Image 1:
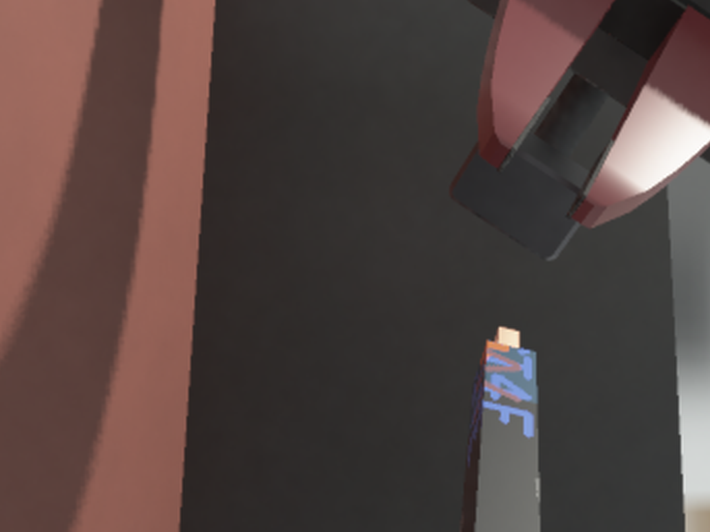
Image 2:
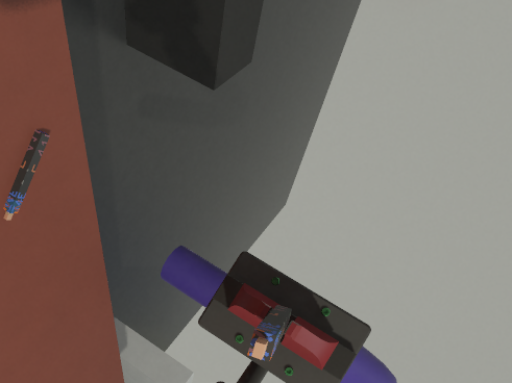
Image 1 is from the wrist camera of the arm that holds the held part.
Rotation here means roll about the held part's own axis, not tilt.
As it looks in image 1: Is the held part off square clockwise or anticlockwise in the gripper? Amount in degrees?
clockwise, 15°
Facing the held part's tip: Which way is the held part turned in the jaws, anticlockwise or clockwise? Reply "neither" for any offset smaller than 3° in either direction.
anticlockwise
